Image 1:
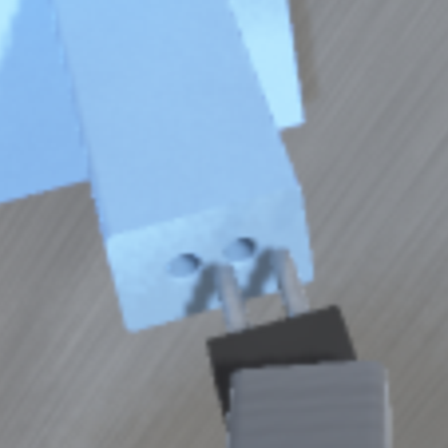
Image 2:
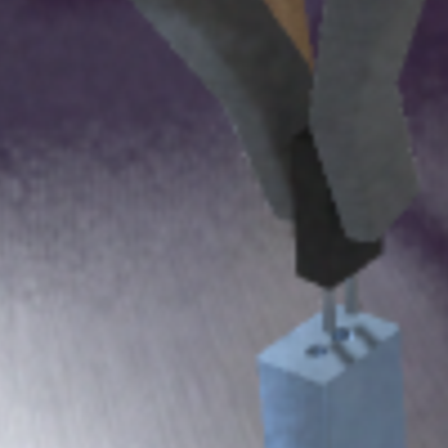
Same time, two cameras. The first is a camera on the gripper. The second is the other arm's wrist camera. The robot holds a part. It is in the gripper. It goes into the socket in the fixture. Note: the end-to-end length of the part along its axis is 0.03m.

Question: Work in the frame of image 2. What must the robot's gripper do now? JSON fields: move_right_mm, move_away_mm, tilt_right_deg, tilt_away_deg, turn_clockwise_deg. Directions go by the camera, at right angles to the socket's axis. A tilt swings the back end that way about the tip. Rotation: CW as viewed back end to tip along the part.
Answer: {"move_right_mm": -1.9, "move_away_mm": -2.5, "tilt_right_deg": -2, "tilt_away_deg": 3, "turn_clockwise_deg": 0}
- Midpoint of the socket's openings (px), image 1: (212, 260)
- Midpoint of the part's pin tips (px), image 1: (251, 262)
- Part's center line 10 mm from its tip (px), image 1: (279, 355)
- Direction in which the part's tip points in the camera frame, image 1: [-0.26, -0.60, 0.76]
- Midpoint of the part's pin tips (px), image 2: (341, 320)
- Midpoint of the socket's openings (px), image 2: (329, 341)
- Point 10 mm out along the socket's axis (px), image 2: (324, 278)
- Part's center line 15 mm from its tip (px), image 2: (338, 226)
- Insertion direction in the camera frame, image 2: [0.05, 0.92, 0.40]
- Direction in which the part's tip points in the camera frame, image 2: [0.02, 0.90, 0.44]
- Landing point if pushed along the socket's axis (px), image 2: (341, 331)
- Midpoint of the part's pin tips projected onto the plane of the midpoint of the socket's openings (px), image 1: (246, 248)

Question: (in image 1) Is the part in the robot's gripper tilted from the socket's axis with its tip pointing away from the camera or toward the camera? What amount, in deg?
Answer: Toward, 3 degrees
